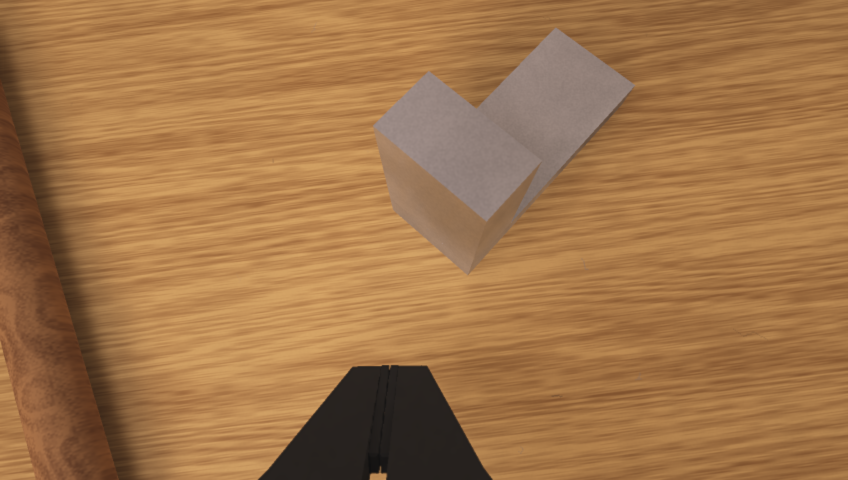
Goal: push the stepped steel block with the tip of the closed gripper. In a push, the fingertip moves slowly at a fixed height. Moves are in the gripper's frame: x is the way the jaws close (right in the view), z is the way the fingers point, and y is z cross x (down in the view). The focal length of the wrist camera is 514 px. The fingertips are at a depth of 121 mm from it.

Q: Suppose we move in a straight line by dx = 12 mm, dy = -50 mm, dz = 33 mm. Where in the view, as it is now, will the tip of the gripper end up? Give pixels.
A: (435, 139)

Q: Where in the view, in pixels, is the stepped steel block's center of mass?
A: (488, 161)

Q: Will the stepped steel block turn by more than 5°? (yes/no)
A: yes

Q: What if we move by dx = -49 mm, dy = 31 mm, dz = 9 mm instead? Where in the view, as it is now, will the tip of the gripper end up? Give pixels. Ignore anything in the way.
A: (216, 453)
